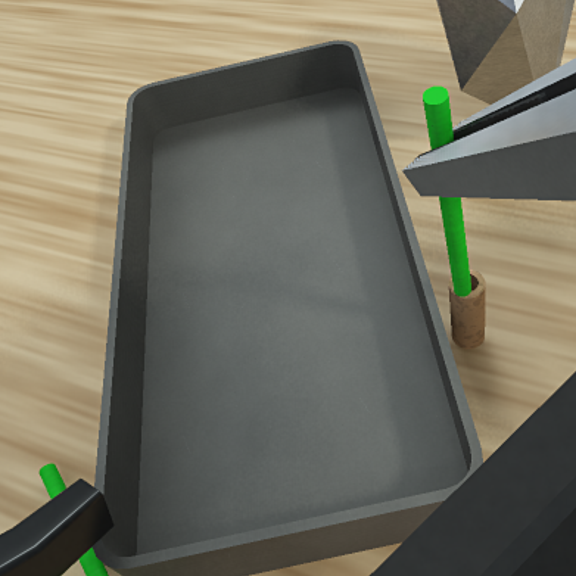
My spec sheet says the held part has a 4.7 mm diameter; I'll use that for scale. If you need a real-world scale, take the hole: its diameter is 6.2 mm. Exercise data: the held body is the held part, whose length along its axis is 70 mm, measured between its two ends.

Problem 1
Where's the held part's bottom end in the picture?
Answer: (462, 289)
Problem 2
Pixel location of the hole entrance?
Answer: (466, 282)
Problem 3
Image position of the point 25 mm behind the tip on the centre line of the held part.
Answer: (455, 236)
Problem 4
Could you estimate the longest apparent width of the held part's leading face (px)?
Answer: 18
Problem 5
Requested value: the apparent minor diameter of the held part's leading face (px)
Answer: 15
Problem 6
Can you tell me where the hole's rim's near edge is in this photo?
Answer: (467, 292)
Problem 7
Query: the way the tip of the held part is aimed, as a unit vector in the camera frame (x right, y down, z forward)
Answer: [0.22, 0.53, 0.82]
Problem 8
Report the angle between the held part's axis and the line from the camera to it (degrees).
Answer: 30.2
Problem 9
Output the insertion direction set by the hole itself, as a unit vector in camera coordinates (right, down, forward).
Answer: [0.16, 0.62, 0.77]
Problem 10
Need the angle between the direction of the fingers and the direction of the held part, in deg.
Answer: 43.3
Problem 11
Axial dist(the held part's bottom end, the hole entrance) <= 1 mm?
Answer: Yes
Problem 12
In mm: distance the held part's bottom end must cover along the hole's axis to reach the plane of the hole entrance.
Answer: 0.4 mm
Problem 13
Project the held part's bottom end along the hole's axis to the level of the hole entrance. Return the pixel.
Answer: (462, 290)
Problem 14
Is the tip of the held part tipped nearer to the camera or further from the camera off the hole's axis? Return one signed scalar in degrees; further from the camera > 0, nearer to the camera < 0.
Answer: 5.9
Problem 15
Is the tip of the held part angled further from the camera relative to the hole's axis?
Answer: Yes
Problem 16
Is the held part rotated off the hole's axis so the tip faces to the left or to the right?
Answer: Right
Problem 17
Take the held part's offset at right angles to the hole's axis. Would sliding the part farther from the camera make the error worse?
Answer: No
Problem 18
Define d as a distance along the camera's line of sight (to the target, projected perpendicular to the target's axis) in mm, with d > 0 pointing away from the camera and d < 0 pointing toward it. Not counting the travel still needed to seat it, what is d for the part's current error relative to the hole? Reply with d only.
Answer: -2.4
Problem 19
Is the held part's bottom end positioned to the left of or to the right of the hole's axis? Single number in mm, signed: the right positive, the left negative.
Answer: -1.1
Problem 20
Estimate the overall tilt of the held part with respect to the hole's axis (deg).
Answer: 6.6
